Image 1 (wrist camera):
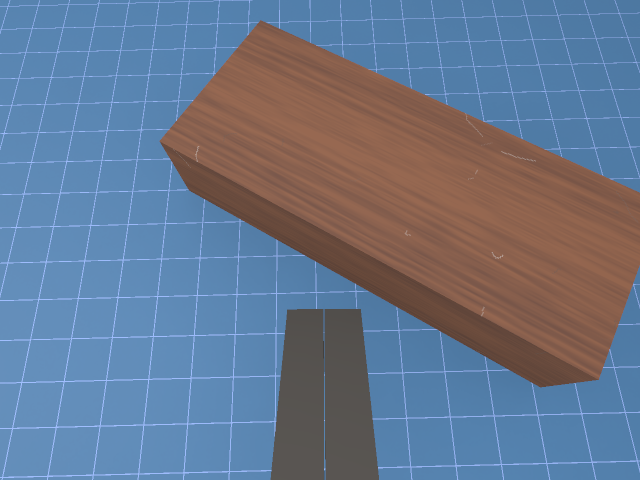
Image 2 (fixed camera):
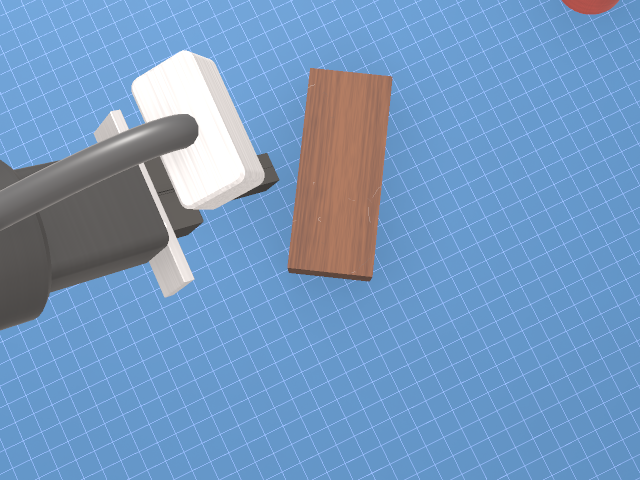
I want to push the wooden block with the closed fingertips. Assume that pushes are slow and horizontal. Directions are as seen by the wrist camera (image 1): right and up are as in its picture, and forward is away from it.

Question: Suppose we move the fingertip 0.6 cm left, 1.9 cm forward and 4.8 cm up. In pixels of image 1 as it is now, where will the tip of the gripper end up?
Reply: (300, 142)

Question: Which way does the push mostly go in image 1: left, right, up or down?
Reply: up

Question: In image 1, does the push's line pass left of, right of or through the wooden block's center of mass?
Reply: Left of it

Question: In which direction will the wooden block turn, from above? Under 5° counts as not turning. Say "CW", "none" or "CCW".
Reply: CW
